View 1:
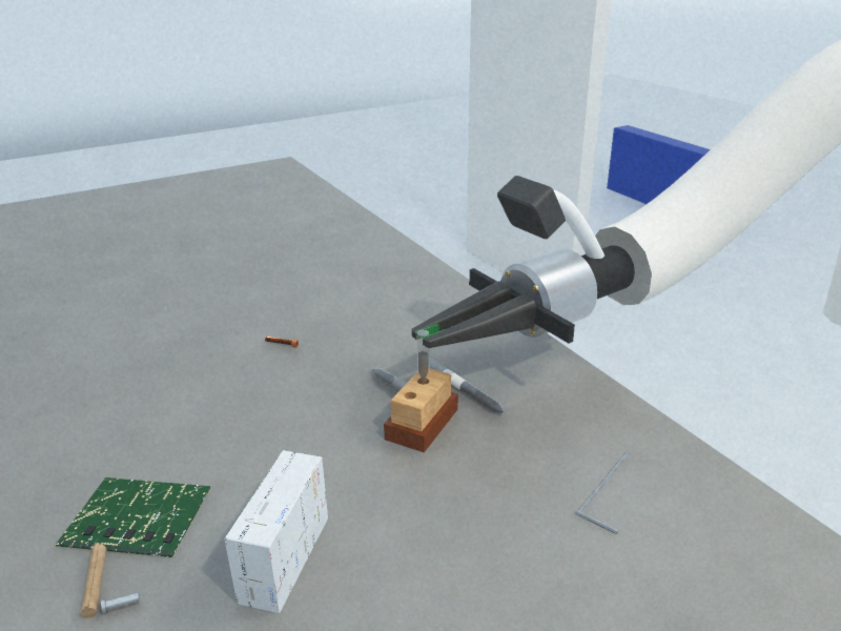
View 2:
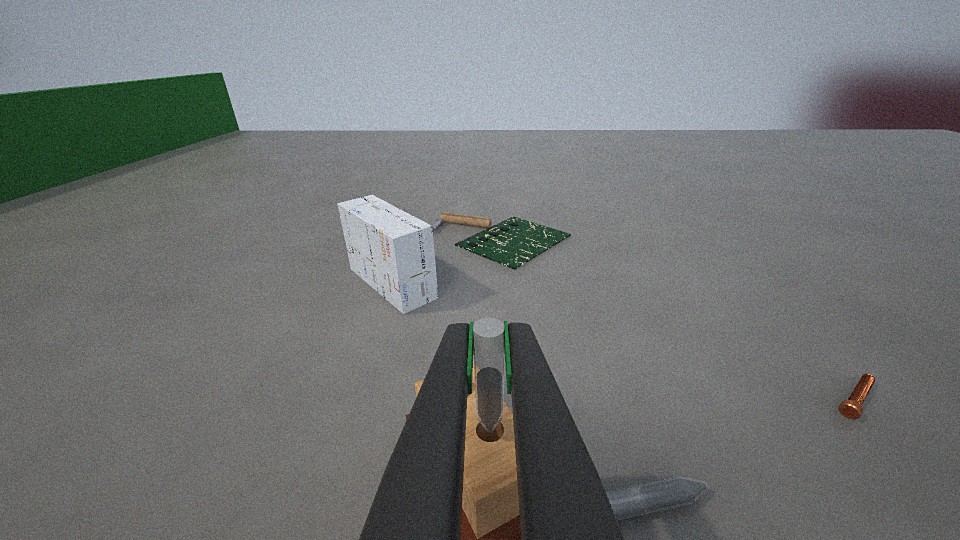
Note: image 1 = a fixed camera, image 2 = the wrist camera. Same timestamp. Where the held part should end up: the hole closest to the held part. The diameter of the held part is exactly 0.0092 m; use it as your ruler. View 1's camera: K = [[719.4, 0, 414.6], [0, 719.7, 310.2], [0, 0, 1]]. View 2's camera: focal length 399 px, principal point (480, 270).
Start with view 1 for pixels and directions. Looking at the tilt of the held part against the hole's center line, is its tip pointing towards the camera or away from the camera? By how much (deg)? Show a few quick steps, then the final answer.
If it were straight, the held part would be seen about 56° from end-on
It's seen about 56° from end-on
Its top leans 56 - 56 = 0°
Answer: 0°
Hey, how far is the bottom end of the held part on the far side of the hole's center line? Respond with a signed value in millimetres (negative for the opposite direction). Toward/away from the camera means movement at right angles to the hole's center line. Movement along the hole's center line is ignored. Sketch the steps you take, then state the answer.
View 1: tip at (423, 380), hole at (423, 381)
View 2: tip at (489, 430), hole at (490, 429)
Let g be the gap along the axis, d the offset away from view 1's camera, and s the offset to the right in view 1
s ≈ 0.2 mm
In view 1 it looks 0.2 mm out along the axis: 0.83 g + 0.56 d = 0.2
In view 2 it looks -0.1 mm out along the axis: 0.62 g - 0.44 d - 0.65 s = -0.1
Solving: g = 0.1 mm, d = 0.1 mm
Answer: 0.1
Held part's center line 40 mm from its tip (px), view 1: (422, 337)
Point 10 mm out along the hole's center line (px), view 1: (423, 370)
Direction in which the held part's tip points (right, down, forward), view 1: [0.02, 0.88, 0.48]
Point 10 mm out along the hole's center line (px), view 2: (489, 409)
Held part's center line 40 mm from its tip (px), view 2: (488, 338)
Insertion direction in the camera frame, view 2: [0.02, 0.87, 0.50]
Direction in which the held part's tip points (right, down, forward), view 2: [0.02, 0.87, 0.50]
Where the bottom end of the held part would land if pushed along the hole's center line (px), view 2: (489, 430)
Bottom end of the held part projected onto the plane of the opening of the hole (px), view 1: (423, 381)
